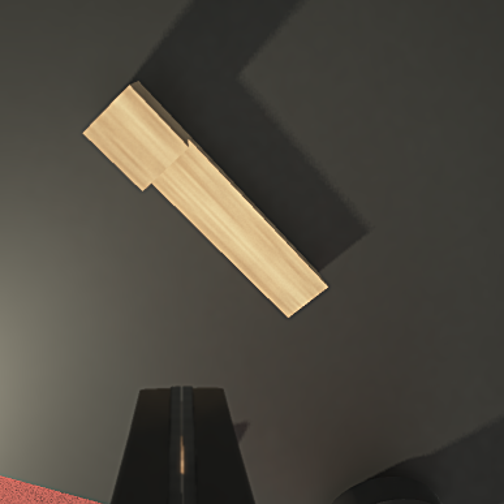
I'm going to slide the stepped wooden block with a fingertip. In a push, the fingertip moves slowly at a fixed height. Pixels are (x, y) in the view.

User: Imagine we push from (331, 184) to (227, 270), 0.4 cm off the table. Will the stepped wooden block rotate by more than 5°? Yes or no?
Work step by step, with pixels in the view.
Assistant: In the view, it goes mostly left.
The center of mass is at (201, 191). Projected to the push's height, it's at (200, 186).
The push's line passes below the center of mass.
Pushing left, below the center of mass, turns it clockwise.
Answer: Yes
